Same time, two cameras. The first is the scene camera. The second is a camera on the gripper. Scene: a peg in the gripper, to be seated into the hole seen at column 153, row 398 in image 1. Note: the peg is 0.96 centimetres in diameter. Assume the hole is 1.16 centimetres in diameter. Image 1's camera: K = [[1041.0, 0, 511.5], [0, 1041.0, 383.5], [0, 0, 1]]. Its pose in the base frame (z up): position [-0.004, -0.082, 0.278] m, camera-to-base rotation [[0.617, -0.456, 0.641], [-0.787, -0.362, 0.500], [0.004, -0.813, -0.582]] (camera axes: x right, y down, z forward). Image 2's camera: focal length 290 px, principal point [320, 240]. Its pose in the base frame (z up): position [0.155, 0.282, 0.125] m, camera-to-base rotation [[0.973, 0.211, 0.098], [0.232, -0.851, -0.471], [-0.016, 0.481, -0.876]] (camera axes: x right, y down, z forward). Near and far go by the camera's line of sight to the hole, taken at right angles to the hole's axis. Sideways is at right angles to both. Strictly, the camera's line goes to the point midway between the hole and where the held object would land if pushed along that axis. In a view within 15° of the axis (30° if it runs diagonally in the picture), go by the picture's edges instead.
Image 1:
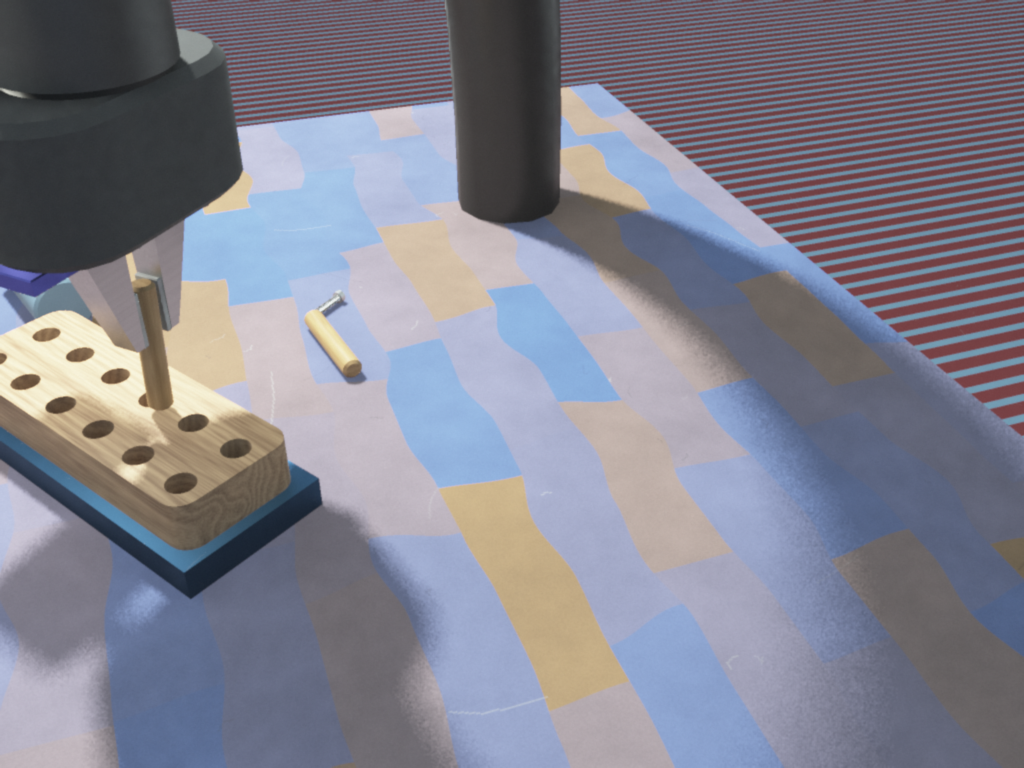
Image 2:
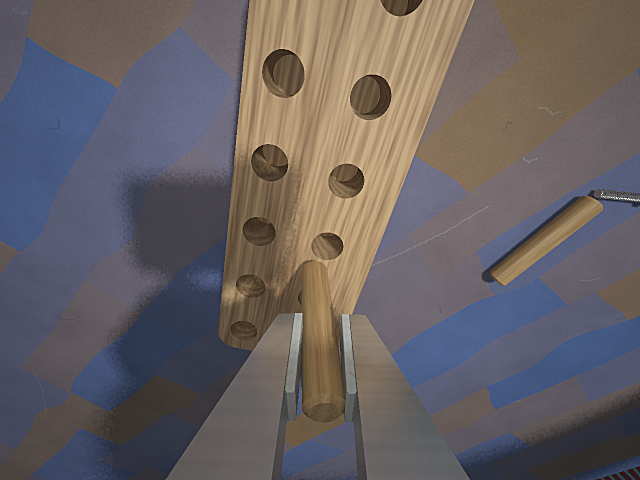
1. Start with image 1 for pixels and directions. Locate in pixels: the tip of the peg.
[161, 405]

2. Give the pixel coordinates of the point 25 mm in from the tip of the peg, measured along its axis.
[151, 349]

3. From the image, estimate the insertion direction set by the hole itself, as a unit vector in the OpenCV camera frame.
[0.00, 0.81, 0.58]

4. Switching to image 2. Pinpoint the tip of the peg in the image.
[314, 270]

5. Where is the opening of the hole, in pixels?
[327, 246]

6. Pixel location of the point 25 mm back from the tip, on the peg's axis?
[317, 318]

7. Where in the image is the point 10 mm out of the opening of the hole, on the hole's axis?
[327, 261]

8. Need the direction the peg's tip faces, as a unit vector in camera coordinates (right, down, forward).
[-0.06, -0.48, 0.87]

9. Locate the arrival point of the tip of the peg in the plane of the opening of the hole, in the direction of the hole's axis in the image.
[314, 266]

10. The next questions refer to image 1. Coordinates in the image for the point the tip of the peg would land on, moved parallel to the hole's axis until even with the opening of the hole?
[162, 410]

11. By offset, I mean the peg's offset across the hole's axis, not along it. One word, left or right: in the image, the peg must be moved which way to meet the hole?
left

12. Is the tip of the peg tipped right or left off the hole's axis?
left

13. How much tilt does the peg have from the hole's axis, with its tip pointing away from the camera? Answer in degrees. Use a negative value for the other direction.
-3

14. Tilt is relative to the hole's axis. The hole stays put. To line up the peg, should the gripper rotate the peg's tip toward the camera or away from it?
Rotate the tip 3° away from the camera.

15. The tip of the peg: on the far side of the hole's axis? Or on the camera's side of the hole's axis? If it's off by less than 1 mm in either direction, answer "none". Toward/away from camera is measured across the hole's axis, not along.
camera's side

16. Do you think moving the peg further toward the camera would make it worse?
Yes

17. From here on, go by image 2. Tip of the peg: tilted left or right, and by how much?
Left by 4°

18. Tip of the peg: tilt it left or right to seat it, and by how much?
Right by 4°
